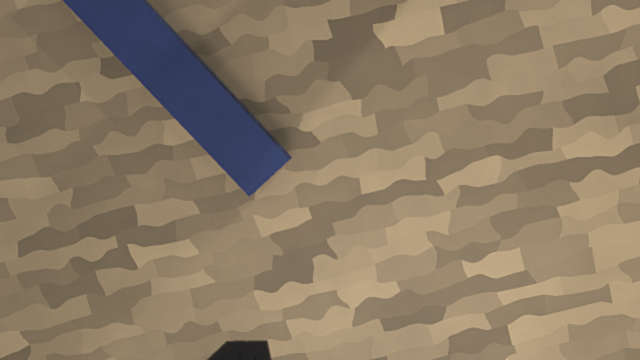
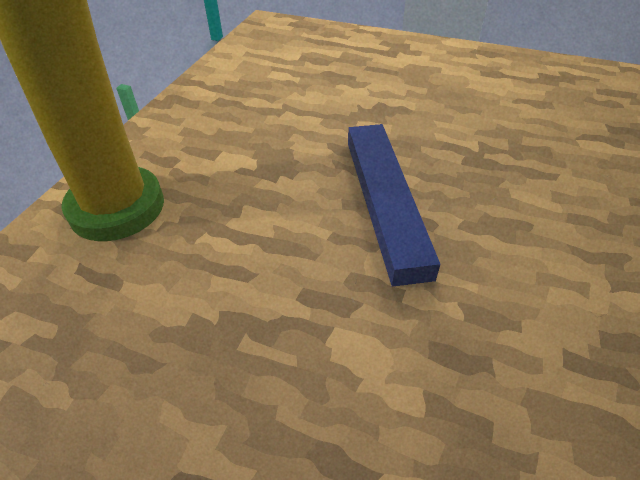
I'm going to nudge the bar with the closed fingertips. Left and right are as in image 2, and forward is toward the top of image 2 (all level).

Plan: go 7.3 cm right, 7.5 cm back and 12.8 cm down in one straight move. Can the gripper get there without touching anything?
Yes.
